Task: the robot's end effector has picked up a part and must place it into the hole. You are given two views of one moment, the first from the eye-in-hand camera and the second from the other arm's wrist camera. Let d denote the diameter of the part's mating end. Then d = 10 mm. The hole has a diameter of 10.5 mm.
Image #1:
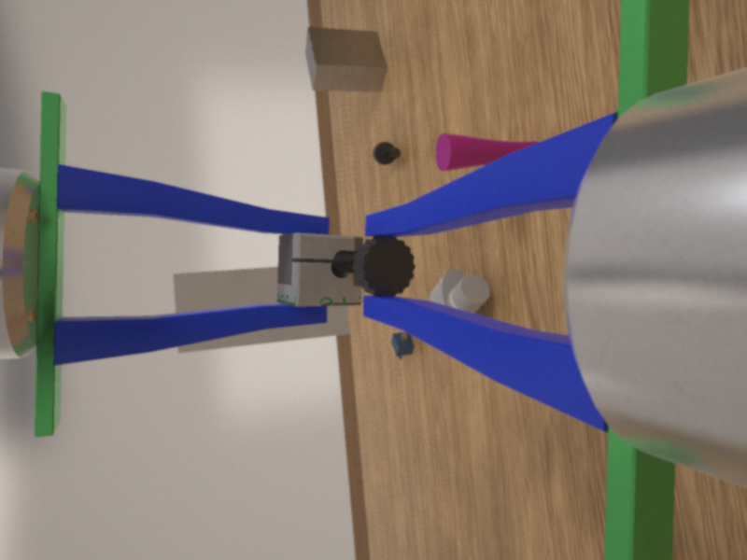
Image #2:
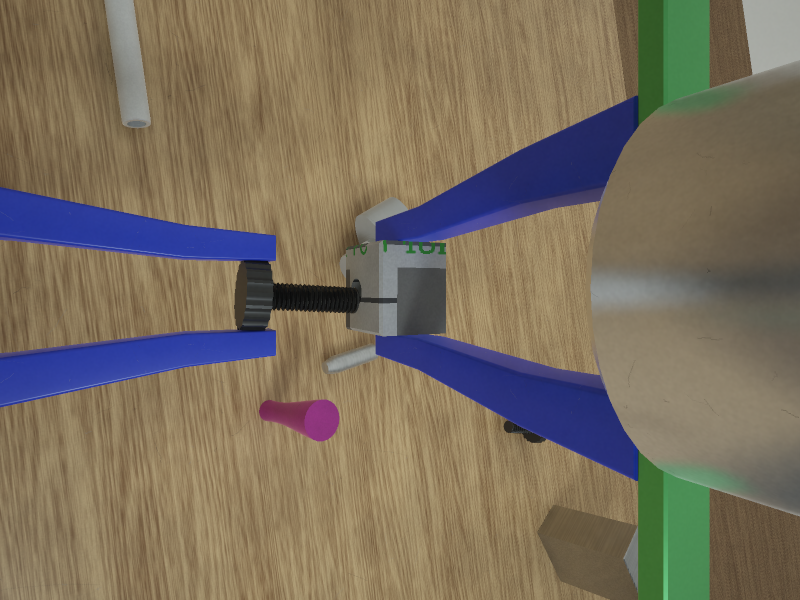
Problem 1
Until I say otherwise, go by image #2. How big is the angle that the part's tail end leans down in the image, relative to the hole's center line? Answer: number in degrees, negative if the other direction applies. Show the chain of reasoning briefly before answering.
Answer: Tip at (354, 300)
30 mm back along its center line: (274, 296)
If it were straight, that would be at (274, 301)
The difference has a component of 5.1 px up in the image
At about 2.88 px/mm, that's 5.1 / 2.88 = 1.8 mm
Its tail end leans asin(1.8 / 30) = 3° that way, so its tip points down in the image
Final answer: -3
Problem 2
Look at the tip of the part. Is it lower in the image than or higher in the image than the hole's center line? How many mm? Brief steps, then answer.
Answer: Tip at (354, 300), hole at (356, 292)
Gap along the axis ≈ 0.4 mm
Pushed straight in, it lands at (356, 300)
Its miss has a component of 8.1 px down in the image
Scale that way ≈ 2.67 px/mm
Offset = 8.1 / 2.67 = 3.0 mm
Final answer: Lower, 3.0 mm
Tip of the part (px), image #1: (342, 260)
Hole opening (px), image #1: (341, 267)
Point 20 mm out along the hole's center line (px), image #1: (362, 267)
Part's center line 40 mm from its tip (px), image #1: (387, 267)
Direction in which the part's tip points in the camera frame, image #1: [-0.50, -0.08, 0.86]
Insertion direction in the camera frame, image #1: [-0.50, -0.02, 0.87]
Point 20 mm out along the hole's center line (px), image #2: (303, 292)
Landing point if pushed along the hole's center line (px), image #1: (341, 260)
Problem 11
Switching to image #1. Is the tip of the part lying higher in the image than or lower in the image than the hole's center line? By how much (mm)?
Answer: Higher, 3.0 mm
